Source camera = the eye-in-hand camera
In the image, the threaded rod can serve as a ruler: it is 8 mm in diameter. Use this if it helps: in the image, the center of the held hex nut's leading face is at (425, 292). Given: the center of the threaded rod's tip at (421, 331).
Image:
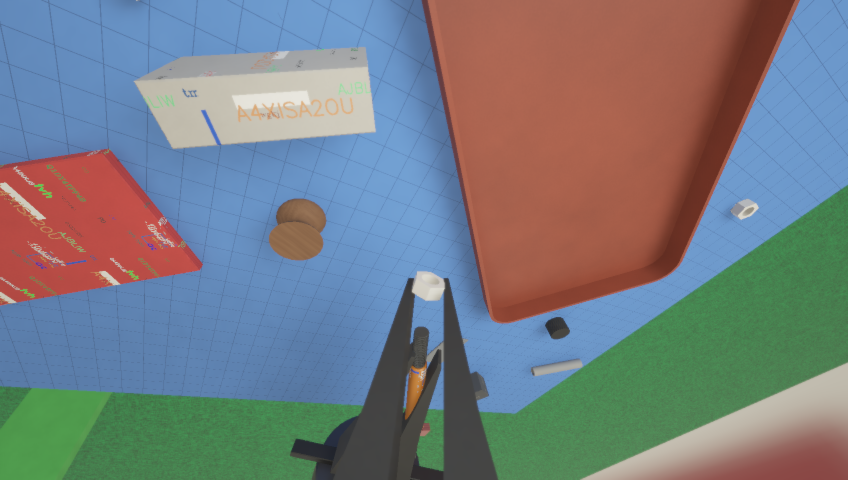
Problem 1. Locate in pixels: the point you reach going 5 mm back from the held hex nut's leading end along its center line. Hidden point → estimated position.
(429, 282)
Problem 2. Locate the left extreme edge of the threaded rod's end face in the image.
(414, 330)
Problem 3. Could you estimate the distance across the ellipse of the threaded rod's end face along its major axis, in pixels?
15 px
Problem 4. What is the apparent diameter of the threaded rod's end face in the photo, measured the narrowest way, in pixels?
11 px
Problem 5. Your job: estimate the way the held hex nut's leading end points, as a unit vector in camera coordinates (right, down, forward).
[-0.32, 0.88, 0.34]
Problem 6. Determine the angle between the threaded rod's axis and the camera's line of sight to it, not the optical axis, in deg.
44 degrees
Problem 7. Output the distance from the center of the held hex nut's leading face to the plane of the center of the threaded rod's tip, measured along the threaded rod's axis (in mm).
29 mm
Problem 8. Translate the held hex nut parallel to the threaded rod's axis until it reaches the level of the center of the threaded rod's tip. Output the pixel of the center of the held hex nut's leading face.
(421, 337)
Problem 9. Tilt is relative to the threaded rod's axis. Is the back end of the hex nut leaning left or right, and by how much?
Right, 14°
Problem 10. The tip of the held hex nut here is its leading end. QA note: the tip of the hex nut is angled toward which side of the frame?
Left
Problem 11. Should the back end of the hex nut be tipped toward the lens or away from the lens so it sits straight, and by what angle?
Toward the lens, 10°
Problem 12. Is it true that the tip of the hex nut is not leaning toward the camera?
No
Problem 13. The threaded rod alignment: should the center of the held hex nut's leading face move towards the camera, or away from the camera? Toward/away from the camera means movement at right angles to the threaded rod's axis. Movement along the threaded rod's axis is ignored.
away
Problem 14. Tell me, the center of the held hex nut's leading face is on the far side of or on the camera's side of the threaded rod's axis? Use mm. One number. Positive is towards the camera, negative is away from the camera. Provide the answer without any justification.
4
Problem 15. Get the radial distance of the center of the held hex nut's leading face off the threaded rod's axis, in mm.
4 mm
